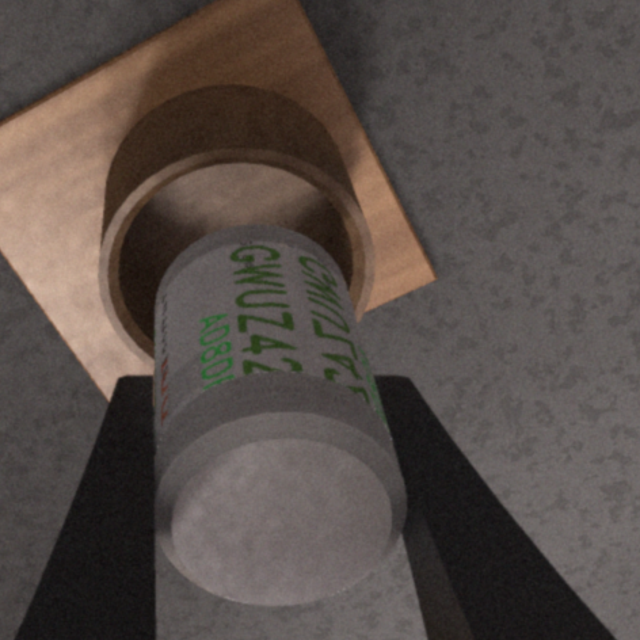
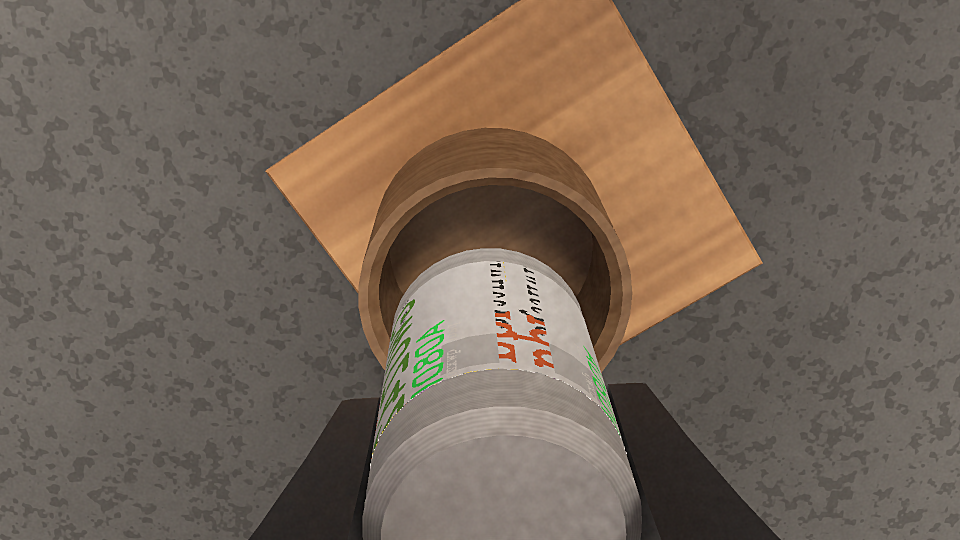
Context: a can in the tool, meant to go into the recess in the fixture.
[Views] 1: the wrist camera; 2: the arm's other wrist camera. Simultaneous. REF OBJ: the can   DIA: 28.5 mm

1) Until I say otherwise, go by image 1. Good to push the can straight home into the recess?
Yes. It's lined up and straight, so slide it straight in.
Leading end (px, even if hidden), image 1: [250, 303]
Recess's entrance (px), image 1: [236, 276]
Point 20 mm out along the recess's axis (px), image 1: [245, 345]
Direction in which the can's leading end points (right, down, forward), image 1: [0.01, -0.50, 0.86]
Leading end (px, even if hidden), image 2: [488, 333]
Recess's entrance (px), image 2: [495, 300]
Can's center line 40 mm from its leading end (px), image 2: [499, 490]
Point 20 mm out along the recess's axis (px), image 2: [500, 357]
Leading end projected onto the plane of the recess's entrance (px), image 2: [486, 306]
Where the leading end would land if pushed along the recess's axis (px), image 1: [245, 271]
